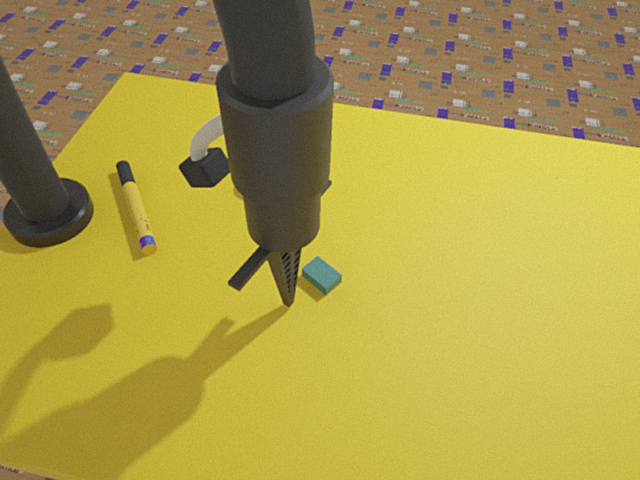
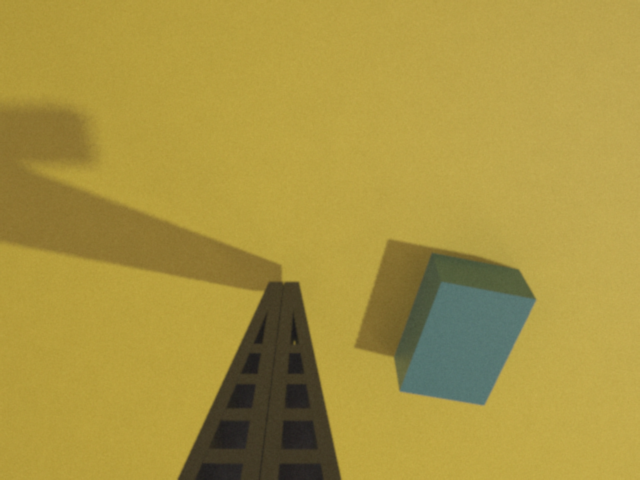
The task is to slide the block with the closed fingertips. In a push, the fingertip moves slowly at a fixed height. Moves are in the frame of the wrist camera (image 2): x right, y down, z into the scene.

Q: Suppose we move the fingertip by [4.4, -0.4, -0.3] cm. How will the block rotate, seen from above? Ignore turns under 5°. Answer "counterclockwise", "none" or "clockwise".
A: clockwise

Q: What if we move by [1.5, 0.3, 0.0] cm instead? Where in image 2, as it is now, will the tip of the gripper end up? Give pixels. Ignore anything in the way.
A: [345, 305]

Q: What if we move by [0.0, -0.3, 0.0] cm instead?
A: [284, 284]
